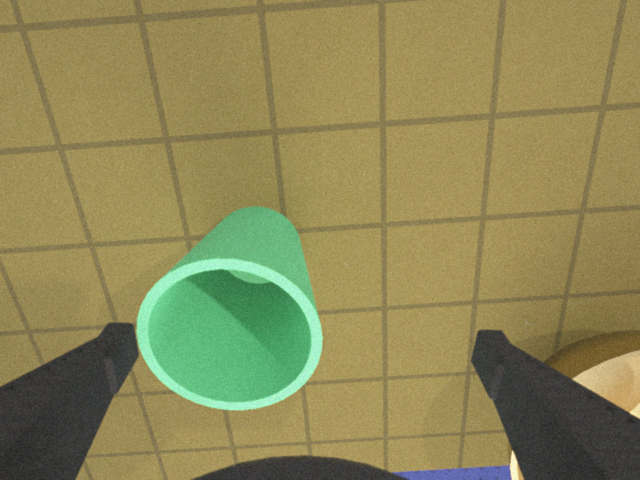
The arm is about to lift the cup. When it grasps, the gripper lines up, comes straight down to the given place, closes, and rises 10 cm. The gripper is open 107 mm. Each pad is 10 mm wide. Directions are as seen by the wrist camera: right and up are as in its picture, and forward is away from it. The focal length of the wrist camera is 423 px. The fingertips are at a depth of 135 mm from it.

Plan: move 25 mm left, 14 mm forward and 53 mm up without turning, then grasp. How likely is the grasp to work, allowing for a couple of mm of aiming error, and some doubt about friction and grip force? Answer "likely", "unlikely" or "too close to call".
unlikely

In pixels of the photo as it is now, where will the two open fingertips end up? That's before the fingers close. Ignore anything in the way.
[82, 177] and [387, 185]

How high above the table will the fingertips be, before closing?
40 mm

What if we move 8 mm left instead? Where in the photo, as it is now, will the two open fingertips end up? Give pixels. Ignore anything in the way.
[111, 339] and [448, 345]

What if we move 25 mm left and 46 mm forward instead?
[126, 313] and [377, 318]

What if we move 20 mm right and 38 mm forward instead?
[226, 317] and [488, 322]
